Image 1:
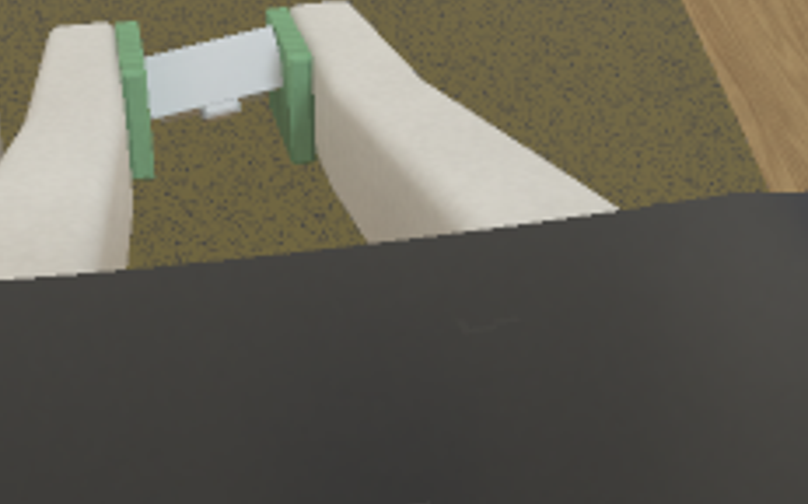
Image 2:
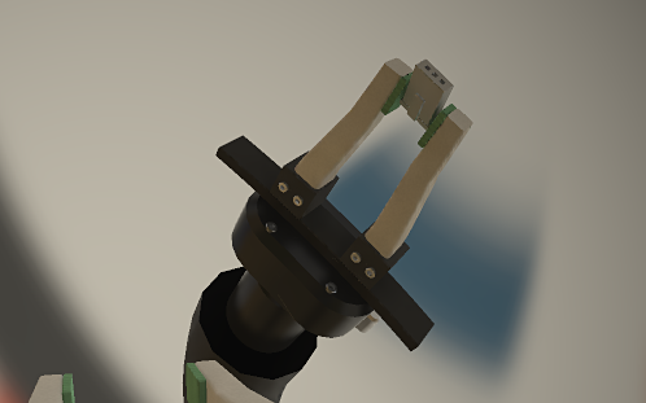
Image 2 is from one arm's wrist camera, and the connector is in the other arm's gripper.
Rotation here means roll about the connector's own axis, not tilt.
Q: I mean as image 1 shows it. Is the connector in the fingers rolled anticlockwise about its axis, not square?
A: yes
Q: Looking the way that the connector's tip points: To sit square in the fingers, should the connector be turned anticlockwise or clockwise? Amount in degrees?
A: clockwise, 9°
